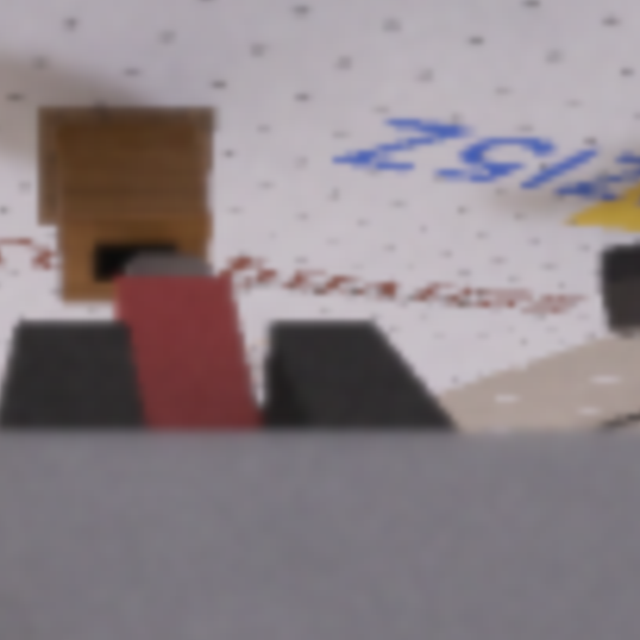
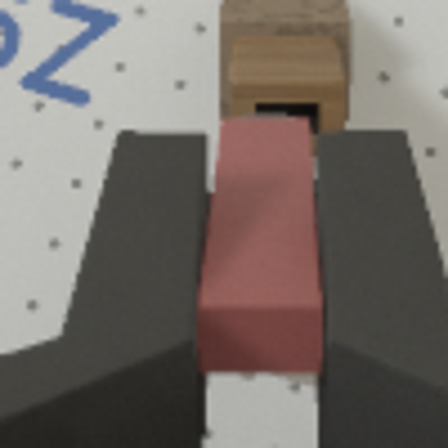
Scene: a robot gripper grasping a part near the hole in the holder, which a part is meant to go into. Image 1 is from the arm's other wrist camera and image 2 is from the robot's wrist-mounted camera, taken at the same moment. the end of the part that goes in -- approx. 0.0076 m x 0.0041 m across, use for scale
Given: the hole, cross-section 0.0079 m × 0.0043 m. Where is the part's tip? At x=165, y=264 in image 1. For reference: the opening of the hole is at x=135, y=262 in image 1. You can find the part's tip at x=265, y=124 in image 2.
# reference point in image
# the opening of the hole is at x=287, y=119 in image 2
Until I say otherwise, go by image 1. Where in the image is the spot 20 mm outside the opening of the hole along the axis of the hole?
x=149, y=403

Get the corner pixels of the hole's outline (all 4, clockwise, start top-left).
x=92, y=242, x=179, y=242, x=177, y=281, x=91, y=281

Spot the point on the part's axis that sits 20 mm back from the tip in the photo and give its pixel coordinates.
x=186, y=407

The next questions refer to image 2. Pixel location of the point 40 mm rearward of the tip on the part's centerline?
x=261, y=288

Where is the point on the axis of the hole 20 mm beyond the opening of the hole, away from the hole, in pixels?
x=292, y=188

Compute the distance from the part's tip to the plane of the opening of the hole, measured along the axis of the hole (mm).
0.9 mm

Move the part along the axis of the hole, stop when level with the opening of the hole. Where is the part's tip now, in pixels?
x=265, y=121

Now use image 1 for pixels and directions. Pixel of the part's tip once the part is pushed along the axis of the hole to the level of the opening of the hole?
x=164, y=258

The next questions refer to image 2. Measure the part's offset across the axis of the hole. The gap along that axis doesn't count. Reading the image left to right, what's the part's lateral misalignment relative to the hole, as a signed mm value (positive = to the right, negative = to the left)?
-2.7 mm
